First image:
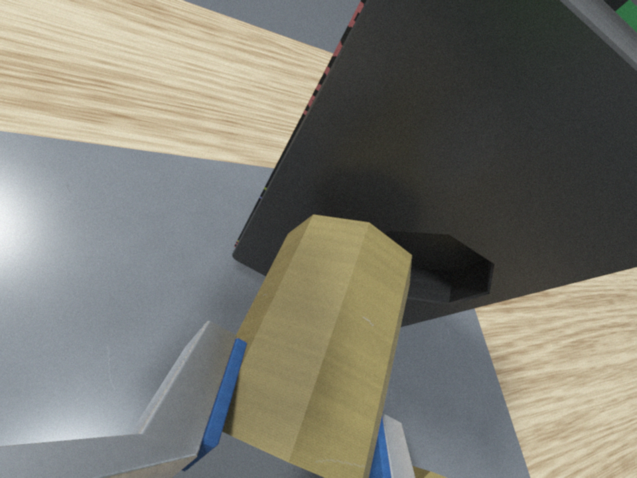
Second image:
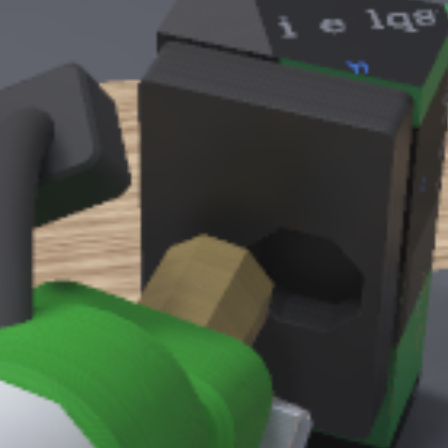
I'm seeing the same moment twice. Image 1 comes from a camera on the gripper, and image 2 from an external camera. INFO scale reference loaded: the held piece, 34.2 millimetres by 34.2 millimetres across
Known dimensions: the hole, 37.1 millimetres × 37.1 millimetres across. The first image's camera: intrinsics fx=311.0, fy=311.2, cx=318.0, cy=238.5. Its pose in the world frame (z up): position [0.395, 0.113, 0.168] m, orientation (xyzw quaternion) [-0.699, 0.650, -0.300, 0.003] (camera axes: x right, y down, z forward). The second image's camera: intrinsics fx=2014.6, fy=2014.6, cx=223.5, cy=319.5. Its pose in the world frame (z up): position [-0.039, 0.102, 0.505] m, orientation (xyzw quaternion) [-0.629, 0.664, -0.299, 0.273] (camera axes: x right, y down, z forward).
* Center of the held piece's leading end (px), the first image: (348, 259)
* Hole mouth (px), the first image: (422, 271)
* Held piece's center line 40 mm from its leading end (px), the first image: (294, 410)
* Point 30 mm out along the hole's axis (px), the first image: (404, 367)
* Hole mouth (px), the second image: (303, 281)
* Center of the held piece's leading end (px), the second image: (218, 282)
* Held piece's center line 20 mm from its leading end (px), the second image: (195, 323)
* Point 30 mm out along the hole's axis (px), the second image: (273, 343)
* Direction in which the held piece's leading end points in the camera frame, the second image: [0.34, -0.63, 0.70]
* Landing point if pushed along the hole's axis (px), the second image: (228, 263)
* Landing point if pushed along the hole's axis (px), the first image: (357, 233)
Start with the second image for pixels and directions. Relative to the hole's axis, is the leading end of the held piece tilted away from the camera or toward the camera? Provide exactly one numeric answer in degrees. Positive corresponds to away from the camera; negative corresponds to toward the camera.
0
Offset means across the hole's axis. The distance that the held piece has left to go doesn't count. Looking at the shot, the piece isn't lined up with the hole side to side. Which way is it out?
Left
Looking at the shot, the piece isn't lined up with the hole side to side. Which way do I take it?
Right
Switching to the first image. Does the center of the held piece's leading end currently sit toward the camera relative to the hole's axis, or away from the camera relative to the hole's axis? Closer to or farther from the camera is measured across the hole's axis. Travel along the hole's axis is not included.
Toward
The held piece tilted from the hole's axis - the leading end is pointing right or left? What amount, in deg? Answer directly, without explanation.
0 degrees
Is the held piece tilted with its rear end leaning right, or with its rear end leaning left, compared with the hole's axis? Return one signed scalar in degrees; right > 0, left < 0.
0
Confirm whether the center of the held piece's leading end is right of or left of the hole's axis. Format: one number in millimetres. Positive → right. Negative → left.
-22
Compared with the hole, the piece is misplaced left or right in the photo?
Left
